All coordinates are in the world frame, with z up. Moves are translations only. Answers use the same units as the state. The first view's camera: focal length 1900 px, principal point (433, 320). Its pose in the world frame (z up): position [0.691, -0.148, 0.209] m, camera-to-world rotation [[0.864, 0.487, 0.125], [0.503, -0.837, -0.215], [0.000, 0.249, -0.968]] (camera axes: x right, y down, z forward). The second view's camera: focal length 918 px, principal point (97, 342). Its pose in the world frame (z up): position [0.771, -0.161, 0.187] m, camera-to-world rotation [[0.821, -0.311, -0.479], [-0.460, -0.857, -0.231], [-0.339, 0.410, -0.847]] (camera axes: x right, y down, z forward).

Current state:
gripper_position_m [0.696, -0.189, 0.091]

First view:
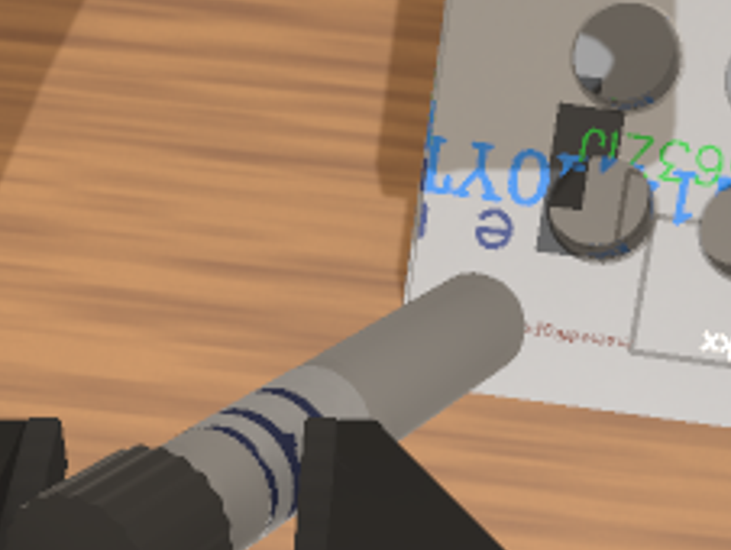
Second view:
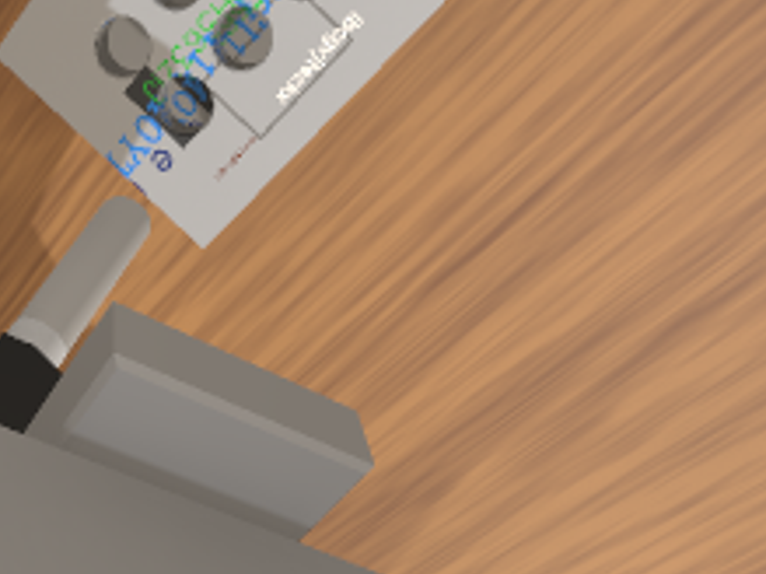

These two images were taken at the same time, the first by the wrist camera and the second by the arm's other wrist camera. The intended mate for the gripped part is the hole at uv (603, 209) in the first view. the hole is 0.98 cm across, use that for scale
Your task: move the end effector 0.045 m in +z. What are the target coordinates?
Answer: [0.696, -0.189, 0.136]
